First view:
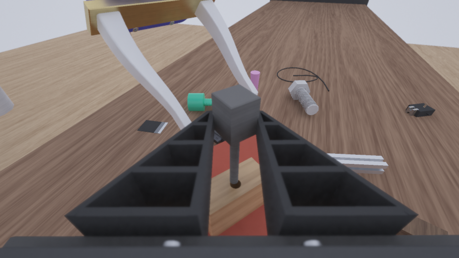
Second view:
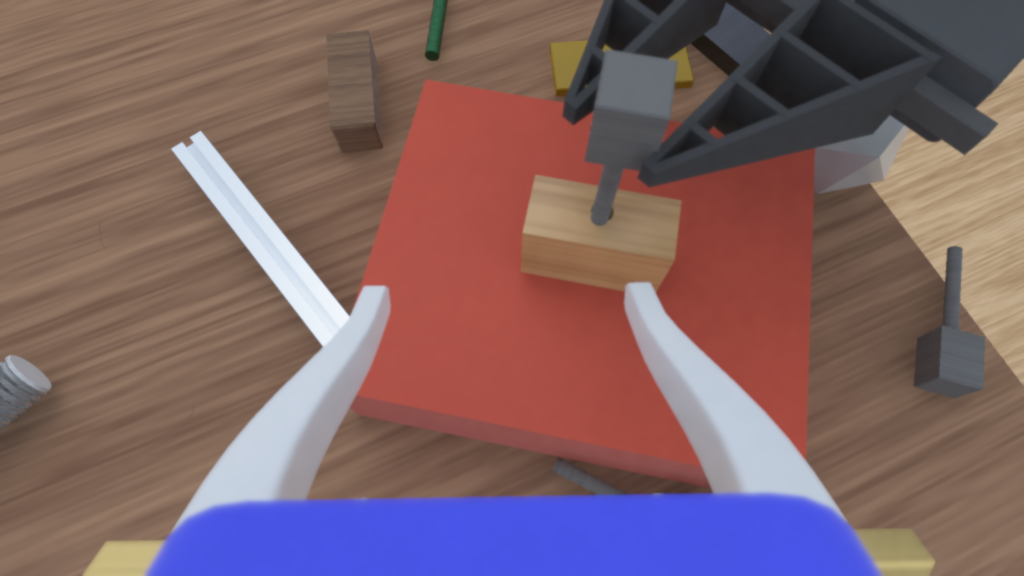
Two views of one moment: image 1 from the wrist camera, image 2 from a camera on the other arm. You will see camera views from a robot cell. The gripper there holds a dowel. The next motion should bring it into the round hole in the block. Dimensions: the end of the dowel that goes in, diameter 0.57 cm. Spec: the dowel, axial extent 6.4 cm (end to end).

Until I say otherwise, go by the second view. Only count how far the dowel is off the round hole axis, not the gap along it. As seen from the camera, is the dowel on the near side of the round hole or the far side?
near

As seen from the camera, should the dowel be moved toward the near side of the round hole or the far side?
far

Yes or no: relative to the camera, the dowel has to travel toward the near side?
No
